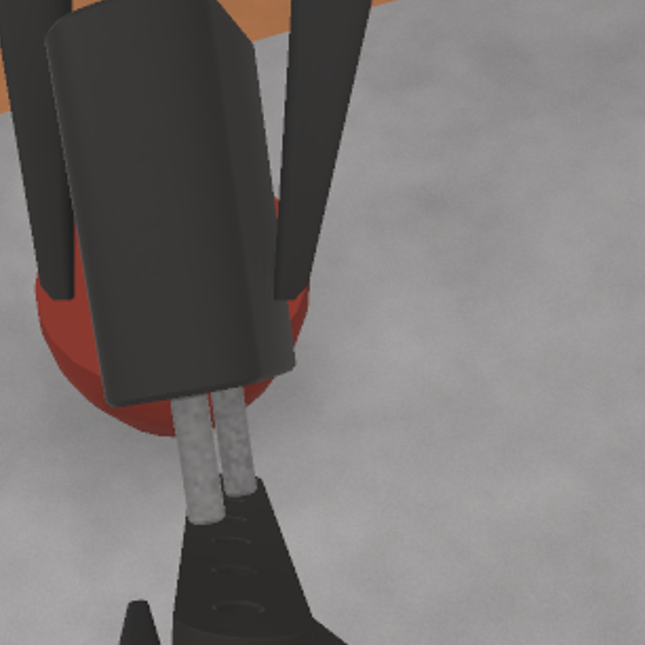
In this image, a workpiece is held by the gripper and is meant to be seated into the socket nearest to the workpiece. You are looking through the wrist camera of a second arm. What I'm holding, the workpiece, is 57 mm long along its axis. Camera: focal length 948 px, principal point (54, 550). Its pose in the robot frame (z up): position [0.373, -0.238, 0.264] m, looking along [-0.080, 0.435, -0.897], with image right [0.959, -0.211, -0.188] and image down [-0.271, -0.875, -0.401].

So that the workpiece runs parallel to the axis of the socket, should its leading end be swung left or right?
Left

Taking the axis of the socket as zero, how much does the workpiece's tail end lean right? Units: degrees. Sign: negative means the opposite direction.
-11

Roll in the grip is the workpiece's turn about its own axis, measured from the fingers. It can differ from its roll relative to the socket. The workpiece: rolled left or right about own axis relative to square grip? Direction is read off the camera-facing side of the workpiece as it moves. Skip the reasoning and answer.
Left

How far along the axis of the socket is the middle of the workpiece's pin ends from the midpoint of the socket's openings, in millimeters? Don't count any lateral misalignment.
10.6 mm

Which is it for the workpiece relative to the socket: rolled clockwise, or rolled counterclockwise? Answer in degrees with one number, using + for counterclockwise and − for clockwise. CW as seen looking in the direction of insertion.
-14

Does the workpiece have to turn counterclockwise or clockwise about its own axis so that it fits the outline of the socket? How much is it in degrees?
Counterclockwise, 14°

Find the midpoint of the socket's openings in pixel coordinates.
(236, 587)

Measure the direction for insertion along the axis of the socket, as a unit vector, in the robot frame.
[-0.29, -0.76, -0.59]

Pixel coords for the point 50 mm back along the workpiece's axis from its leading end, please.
(165, 100)

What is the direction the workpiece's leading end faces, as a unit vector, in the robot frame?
[-0.11, -0.81, -0.57]

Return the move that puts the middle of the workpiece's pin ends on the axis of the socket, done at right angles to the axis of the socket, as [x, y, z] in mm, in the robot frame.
[1.8, -0.7, 0.0]

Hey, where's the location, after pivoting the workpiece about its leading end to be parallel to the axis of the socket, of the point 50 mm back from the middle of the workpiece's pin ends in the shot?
(247, 87)

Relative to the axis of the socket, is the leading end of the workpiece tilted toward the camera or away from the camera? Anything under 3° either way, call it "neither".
neither

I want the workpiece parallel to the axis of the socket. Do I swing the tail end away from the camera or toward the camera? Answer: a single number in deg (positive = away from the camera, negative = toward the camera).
-1

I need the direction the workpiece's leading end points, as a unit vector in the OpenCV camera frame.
[0.18, 0.97, 0.17]

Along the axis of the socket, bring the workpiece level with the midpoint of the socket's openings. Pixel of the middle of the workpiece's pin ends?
(221, 586)

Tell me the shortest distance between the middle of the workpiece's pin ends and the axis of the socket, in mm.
1.9 mm
